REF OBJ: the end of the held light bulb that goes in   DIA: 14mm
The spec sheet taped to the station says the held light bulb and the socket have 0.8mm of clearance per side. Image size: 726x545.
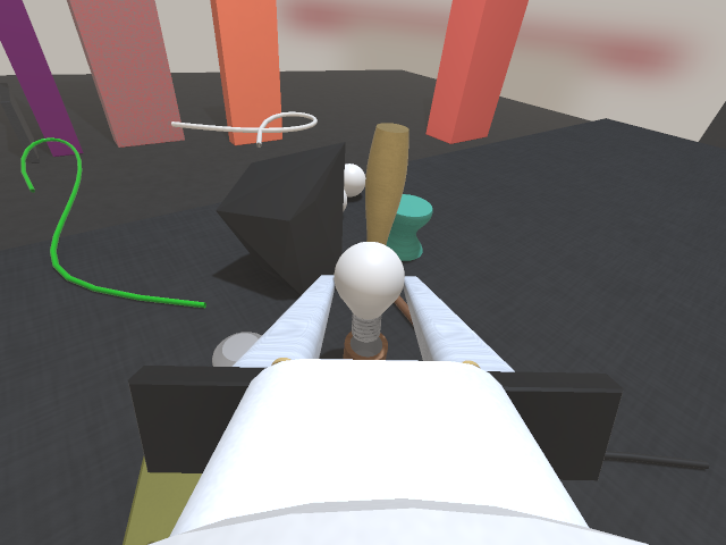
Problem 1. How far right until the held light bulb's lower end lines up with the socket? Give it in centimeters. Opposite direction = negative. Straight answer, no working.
0.1
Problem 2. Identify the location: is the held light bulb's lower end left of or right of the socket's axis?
Left
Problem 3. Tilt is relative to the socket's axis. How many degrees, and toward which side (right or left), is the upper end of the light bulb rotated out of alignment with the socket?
4° to the left
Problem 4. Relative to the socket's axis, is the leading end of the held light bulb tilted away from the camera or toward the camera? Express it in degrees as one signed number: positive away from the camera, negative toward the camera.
-7
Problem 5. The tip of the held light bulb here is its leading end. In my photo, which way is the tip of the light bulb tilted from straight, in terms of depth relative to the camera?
Toward the camera
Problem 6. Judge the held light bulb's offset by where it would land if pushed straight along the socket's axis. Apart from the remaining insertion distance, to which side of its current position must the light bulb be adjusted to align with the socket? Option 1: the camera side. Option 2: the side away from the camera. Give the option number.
1
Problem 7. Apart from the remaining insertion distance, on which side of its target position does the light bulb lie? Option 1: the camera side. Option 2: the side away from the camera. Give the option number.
2
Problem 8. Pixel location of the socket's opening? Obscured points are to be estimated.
[366, 343]
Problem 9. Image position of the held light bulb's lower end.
[365, 333]
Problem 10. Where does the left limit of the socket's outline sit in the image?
[350, 341]
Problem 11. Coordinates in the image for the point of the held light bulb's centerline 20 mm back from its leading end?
[367, 299]
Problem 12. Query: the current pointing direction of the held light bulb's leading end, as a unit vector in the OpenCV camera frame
[-0.04, 0.86, 0.51]
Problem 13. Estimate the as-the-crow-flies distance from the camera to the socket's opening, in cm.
16.8 cm
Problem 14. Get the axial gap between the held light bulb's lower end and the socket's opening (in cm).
0.3 cm
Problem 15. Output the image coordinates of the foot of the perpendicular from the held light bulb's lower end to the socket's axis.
[367, 339]
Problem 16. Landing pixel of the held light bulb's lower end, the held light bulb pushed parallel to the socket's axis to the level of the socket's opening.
[365, 337]
